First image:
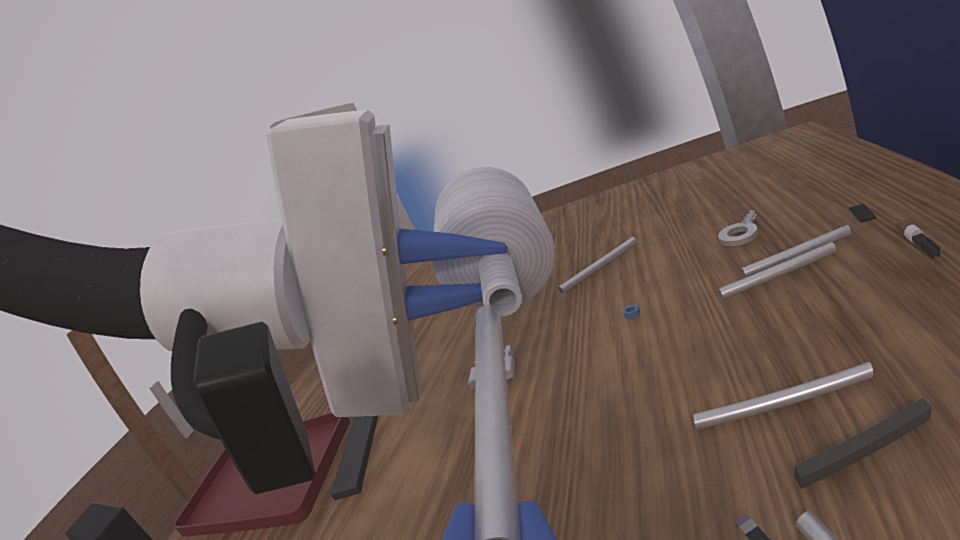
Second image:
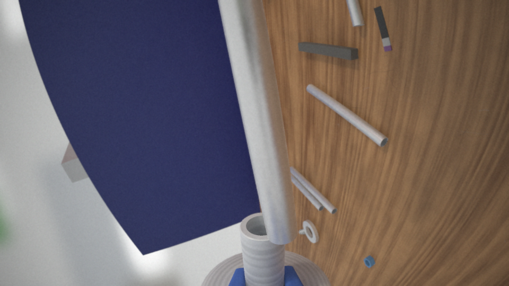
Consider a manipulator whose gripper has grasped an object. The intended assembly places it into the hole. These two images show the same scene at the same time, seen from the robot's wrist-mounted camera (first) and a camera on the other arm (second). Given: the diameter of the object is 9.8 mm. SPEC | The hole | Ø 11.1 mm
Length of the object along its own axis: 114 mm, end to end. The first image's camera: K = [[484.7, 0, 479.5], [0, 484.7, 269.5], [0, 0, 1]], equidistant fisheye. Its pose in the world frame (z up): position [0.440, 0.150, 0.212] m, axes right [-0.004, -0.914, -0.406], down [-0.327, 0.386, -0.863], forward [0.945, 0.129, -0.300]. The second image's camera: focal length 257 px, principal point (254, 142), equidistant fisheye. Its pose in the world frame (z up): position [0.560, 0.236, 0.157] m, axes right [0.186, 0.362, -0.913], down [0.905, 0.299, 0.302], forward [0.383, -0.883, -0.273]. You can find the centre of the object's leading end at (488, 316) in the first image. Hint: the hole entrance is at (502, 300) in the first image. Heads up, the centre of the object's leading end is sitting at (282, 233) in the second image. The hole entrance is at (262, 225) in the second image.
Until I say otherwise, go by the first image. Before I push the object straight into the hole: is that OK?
Not yet. Swing the object's tail end 2° to the right and 8° away from the viewer, pivoting on its tip. Move the object 6.9 mm to the right and 5.4 mm toward the viewer. Then guide it straight in.
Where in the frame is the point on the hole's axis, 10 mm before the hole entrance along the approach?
(505, 313)
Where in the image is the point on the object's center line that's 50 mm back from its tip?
(491, 384)
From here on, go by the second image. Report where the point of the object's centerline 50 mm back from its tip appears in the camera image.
(253, 70)
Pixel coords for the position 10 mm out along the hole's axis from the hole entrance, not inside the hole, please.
(261, 200)
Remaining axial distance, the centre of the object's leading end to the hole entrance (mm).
1.0 mm
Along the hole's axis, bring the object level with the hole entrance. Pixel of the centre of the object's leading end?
(282, 235)
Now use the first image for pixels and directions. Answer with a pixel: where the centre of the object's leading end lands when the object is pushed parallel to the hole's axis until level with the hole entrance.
(487, 314)
